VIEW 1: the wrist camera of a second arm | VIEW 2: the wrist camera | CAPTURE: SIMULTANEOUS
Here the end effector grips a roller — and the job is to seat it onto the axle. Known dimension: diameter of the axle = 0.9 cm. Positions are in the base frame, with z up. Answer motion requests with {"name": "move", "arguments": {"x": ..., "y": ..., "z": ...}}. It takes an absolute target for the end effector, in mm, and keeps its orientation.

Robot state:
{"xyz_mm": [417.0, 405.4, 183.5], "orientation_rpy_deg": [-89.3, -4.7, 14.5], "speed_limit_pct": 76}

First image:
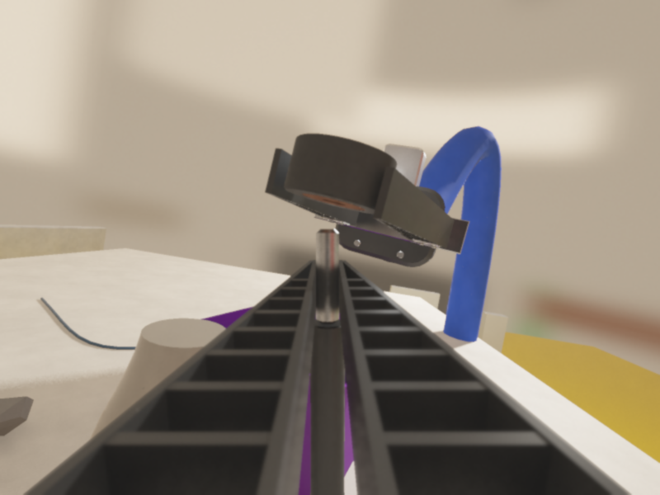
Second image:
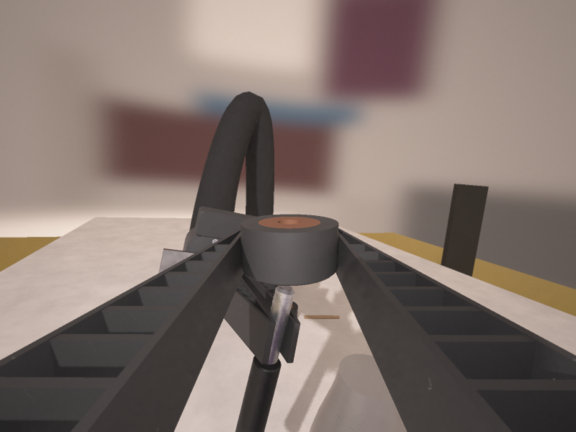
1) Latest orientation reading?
[-89.3, -4.7, 14.5]
